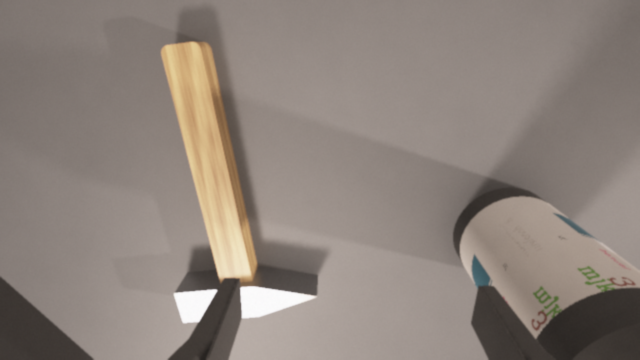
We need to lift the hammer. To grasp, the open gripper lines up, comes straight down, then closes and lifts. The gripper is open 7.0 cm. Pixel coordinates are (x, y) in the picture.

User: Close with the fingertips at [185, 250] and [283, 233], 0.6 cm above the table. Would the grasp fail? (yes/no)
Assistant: no
